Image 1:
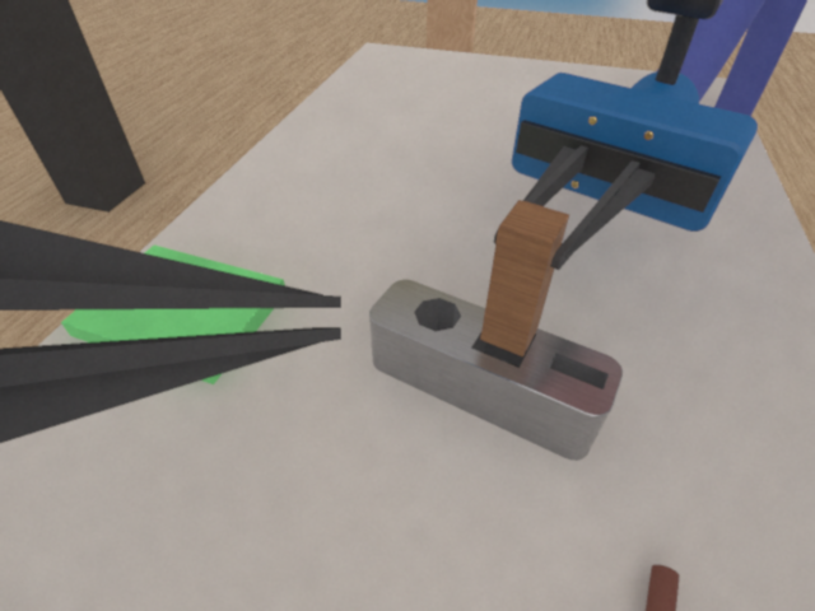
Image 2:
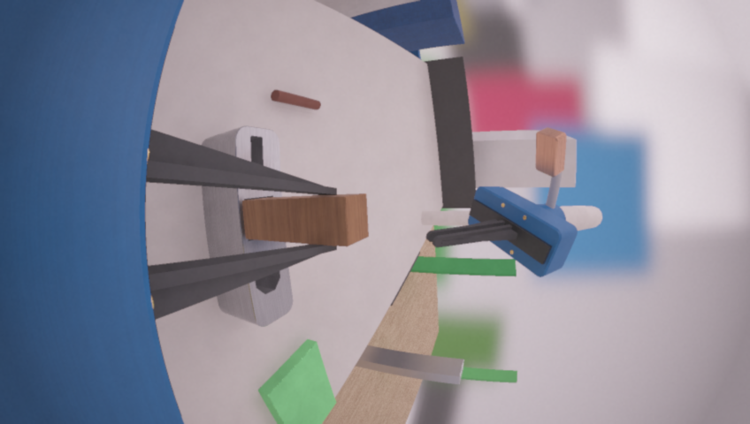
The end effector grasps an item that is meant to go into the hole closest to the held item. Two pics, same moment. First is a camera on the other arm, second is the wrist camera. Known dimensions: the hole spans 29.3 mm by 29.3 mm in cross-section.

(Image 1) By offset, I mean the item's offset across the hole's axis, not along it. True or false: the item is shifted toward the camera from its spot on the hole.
False

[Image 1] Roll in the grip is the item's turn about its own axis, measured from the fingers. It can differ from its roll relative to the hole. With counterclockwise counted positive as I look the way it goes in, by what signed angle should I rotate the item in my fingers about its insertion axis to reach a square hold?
-7°

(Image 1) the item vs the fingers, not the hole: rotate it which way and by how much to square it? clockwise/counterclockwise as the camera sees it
clockwise, 7°

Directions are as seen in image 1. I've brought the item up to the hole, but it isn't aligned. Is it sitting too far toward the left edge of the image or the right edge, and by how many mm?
The right edge, 2.1 mm

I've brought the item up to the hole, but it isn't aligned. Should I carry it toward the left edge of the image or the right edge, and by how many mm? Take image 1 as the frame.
The left edge, 2.1 mm

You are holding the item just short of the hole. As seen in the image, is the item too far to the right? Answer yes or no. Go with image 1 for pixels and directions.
Yes
